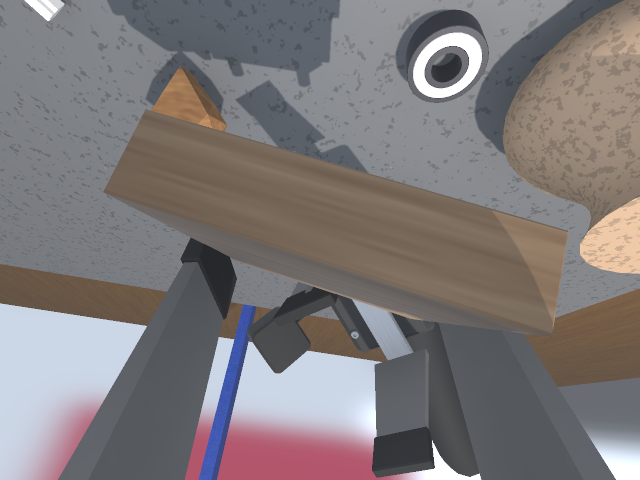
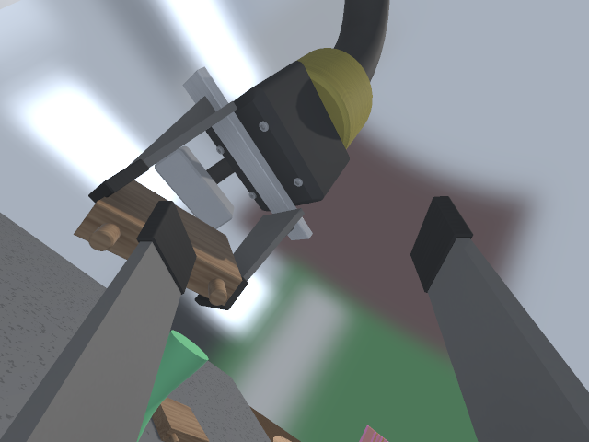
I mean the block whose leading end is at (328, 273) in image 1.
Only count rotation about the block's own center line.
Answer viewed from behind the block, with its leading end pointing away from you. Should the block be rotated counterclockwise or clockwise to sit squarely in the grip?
Counterclockwise
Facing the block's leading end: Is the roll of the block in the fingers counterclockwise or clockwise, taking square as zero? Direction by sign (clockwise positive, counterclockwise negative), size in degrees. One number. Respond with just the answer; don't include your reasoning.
-19
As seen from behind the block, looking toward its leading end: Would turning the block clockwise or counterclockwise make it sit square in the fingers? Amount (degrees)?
19° counterclockwise
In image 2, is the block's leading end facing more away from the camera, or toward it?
Toward
